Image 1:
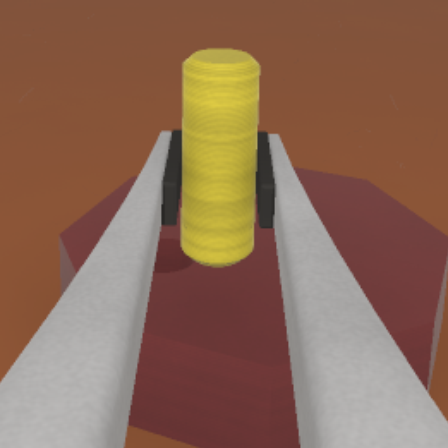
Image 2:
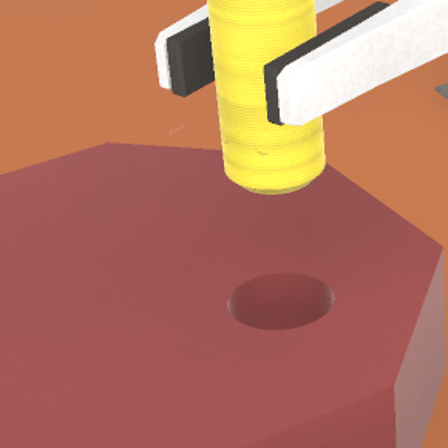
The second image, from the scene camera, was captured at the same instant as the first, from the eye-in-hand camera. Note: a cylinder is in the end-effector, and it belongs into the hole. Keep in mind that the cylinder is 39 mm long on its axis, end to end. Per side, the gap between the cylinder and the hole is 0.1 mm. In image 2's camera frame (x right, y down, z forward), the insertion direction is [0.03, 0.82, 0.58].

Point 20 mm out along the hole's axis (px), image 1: (164, 168)
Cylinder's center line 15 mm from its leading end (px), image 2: (267, 76)
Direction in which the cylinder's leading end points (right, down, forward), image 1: [-0.03, 0.97, 0.24]
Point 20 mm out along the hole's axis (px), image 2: (269, 166)
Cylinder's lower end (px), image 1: (217, 252)
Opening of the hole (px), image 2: (280, 300)

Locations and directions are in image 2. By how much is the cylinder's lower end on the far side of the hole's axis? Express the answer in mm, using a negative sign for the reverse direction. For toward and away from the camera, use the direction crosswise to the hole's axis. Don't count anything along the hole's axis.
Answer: 18.3

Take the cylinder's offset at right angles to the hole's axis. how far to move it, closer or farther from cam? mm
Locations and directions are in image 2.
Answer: closer, 18.3 mm
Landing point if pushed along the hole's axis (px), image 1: (216, 293)
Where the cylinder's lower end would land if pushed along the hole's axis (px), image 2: (280, 232)
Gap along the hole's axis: 9.1 mm
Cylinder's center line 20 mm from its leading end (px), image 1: (219, 155)
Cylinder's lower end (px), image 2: (275, 175)
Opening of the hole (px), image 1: (164, 254)

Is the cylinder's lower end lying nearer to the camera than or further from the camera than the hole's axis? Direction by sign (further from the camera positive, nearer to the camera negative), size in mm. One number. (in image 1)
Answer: -14.8

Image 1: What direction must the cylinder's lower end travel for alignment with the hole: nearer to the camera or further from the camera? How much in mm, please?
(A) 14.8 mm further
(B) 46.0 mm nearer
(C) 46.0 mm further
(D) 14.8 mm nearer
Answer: A
